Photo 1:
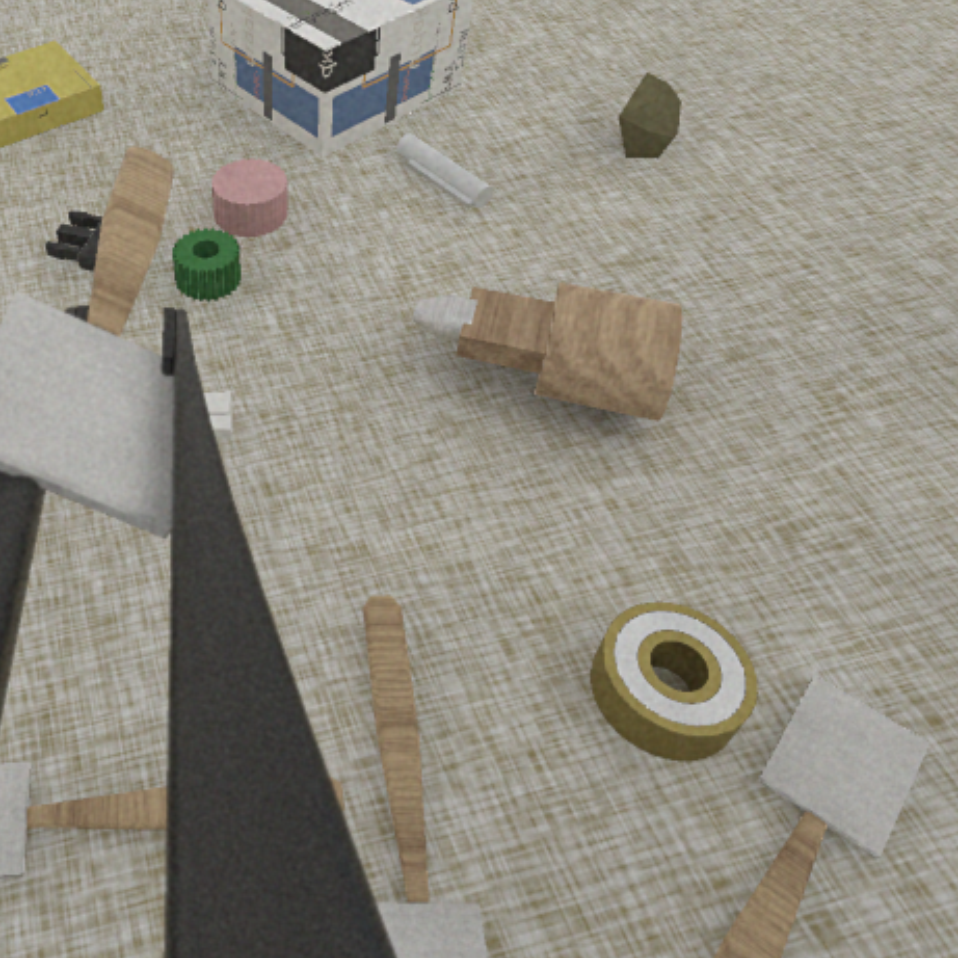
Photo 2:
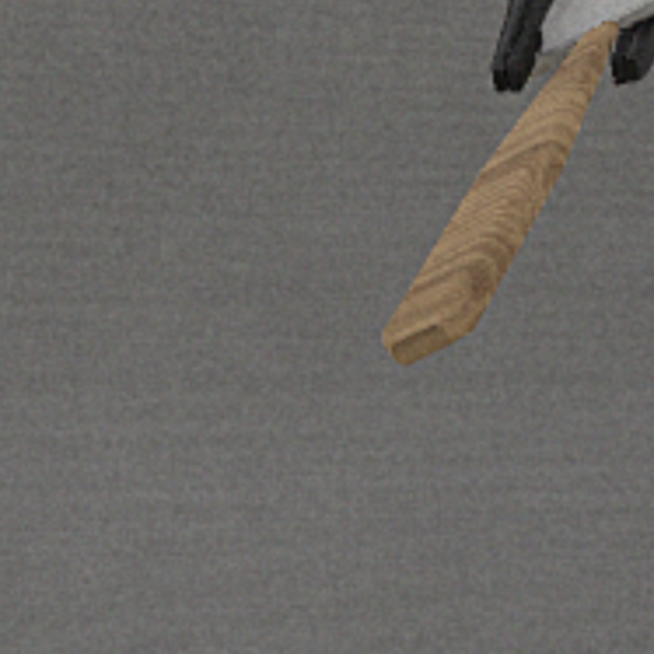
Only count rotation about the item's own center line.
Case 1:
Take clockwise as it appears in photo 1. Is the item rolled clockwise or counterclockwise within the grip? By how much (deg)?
Clockwise, 24°

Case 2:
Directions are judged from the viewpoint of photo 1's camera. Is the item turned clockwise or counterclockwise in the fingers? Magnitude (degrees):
Clockwise, 24°
